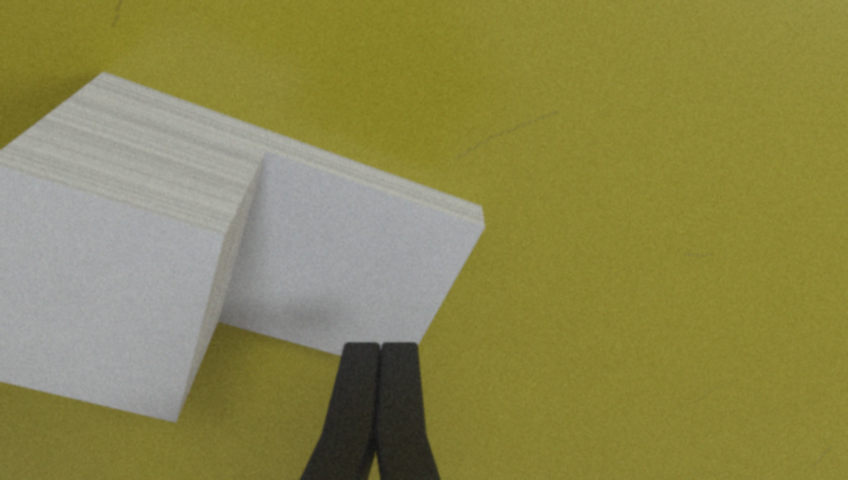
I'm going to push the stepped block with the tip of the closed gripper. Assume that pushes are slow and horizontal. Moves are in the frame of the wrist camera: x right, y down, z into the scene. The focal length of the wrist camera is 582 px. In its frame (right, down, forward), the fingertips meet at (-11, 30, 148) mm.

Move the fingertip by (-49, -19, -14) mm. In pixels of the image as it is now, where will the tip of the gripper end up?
(164, 286)

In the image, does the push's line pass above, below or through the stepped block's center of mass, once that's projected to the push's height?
Through it

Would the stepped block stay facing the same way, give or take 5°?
Yes.

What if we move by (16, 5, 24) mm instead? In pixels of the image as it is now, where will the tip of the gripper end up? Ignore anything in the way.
(441, 357)

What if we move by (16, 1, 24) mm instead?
(443, 344)

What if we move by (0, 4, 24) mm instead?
(387, 352)

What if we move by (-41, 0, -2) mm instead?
(215, 358)

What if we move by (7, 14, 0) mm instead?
(407, 410)
